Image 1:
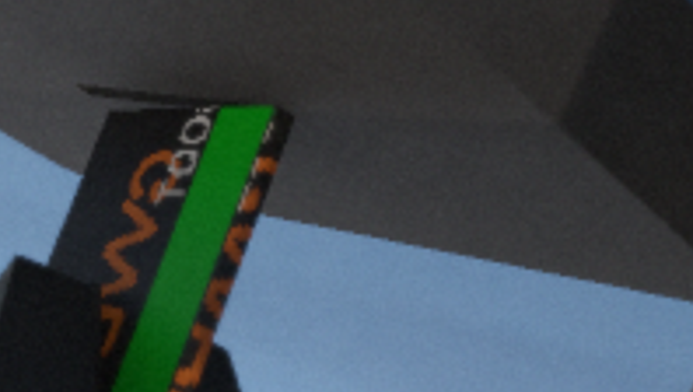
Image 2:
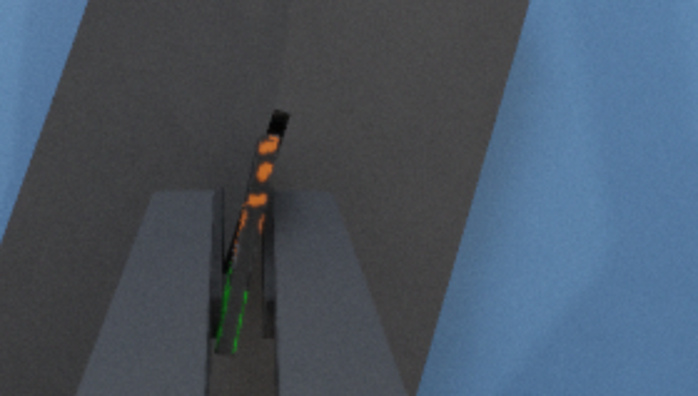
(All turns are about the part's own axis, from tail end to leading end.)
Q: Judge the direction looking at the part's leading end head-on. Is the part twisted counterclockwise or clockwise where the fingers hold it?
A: counterclockwise
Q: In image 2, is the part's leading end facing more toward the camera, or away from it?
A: away
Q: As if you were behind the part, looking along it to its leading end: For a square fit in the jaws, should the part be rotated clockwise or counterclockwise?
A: counterclockwise
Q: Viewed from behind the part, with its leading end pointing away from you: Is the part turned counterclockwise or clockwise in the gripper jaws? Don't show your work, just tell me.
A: clockwise
